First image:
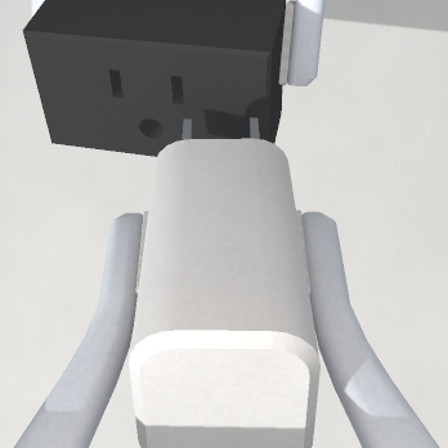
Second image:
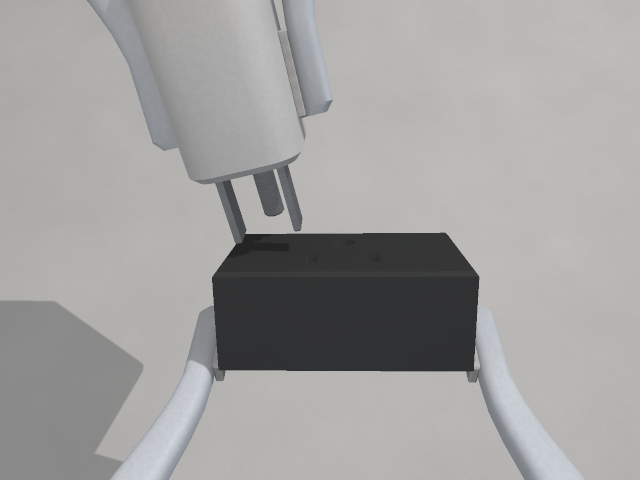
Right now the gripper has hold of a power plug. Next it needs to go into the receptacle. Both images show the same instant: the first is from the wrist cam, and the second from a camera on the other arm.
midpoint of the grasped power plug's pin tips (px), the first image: (220, 152)
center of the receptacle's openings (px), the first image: (149, 107)
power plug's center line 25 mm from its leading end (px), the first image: (222, 235)
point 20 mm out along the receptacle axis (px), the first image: (118, 176)
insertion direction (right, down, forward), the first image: [0.26, -0.66, 0.71]
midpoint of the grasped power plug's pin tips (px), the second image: (272, 222)
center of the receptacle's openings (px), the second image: (343, 249)
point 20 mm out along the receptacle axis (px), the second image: (342, 154)
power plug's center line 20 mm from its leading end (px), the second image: (246, 136)
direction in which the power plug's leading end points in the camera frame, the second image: [0.24, 0.89, 0.39]
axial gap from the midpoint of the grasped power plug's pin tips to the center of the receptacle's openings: 5 mm
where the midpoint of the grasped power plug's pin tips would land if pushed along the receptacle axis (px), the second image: (273, 242)
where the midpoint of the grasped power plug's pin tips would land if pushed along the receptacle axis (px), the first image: (225, 137)

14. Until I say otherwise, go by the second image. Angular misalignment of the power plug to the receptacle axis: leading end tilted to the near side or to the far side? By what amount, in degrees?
9° to the far side

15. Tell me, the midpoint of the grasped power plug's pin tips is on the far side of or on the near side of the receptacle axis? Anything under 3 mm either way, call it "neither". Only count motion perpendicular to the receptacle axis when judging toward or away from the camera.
far side

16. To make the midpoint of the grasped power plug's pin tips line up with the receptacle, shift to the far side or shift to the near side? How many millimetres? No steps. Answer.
7 mm to the near side

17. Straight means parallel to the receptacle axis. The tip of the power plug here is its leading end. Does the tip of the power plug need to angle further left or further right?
Further left

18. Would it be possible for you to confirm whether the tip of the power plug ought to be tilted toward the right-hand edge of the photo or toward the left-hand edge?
It ought to be tilted toward the left-hand edge.
